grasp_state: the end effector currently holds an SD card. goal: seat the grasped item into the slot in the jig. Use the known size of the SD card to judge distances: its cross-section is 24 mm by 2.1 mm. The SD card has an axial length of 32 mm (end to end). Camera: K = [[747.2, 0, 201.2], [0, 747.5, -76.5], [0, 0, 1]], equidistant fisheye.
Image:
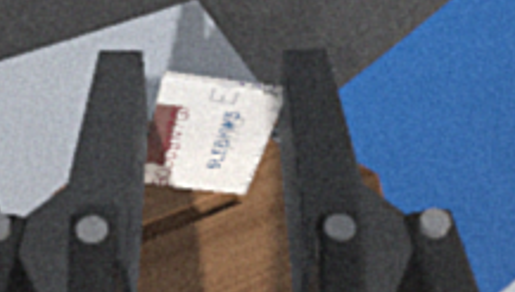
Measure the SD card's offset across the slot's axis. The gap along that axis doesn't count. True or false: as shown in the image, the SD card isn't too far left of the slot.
True

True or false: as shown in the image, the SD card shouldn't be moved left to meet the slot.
False

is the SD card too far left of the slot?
no

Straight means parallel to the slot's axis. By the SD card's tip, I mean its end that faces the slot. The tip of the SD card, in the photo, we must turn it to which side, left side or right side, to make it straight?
right

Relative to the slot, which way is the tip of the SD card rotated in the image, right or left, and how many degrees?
Left, 14 degrees

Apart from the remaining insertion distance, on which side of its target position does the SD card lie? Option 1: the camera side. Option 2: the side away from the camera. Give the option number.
1

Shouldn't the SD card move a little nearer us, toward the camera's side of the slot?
No

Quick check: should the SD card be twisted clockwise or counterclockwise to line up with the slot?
counterclockwise
